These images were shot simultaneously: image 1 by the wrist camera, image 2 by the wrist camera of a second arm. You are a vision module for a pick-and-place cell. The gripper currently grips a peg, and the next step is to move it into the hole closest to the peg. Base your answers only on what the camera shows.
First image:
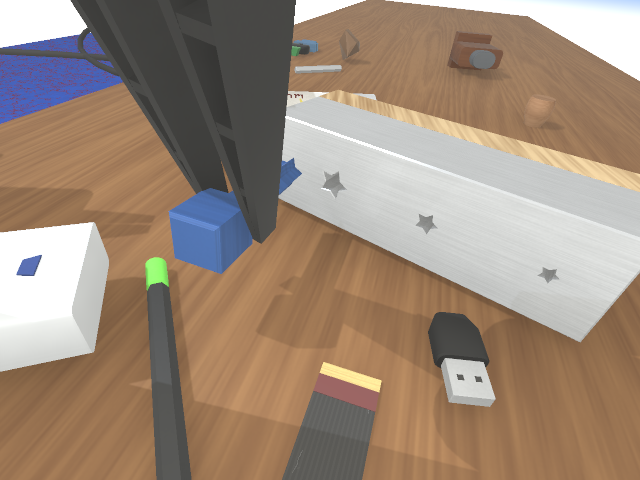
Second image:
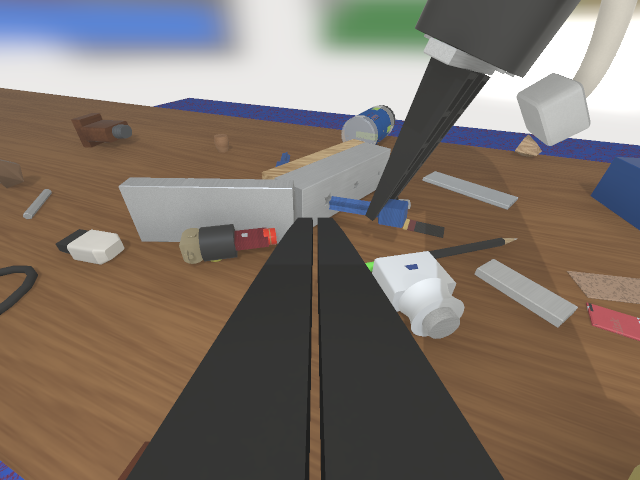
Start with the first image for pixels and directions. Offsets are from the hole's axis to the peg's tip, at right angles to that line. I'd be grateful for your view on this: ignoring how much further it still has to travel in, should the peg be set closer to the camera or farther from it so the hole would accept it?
closer

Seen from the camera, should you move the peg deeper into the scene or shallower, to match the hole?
Shallower

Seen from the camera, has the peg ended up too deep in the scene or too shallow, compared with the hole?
Too deep

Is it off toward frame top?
Yes

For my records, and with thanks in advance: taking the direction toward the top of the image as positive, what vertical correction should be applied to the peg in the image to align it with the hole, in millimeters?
-14 mm

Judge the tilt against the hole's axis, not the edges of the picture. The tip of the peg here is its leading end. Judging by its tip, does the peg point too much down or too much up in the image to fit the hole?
up

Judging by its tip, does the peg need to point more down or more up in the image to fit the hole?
down

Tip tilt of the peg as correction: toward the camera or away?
As correction, the tip should be tilted 15° toward the camera.
